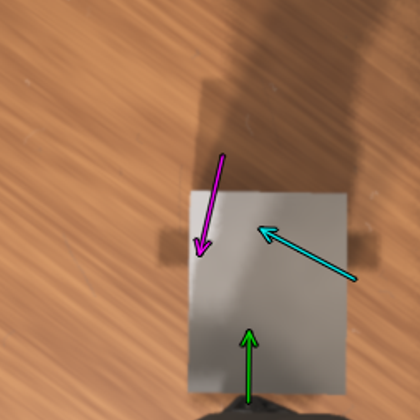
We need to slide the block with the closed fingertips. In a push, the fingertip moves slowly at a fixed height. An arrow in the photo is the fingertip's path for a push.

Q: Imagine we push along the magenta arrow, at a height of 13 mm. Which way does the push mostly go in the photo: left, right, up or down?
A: down

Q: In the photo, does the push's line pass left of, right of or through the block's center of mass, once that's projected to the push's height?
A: Left of it

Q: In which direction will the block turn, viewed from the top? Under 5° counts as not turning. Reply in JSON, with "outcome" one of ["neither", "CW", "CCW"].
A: {"outcome": "CCW"}
